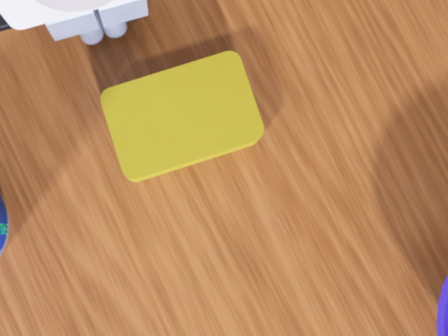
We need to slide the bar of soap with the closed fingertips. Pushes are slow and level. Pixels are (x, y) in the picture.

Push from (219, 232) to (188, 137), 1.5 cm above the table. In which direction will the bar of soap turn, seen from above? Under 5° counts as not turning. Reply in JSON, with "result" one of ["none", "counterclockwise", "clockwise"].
{"result": "none"}
